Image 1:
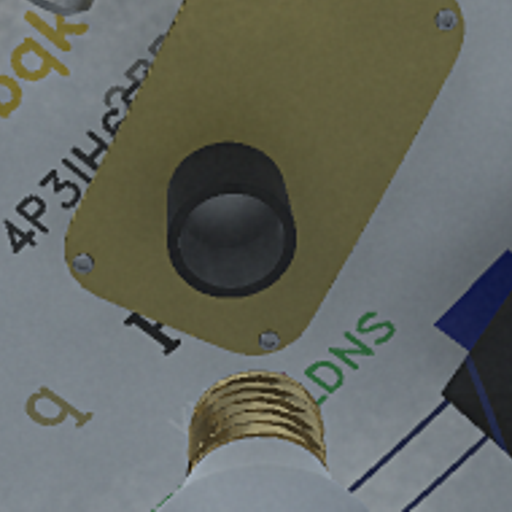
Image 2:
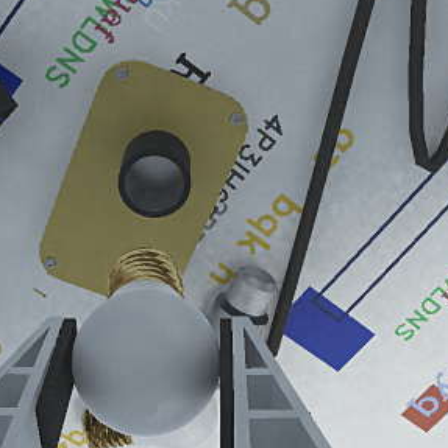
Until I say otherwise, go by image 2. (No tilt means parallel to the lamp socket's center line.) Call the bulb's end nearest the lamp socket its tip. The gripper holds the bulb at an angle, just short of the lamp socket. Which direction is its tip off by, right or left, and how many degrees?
Left, 2 degrees
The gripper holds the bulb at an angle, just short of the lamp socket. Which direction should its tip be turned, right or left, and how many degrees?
Right, 2 degrees
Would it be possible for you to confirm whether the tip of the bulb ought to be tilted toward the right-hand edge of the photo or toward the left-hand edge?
It ought to be tilted toward the right-hand edge.
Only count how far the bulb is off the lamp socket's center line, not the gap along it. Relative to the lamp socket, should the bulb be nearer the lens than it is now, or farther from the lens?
Nearer
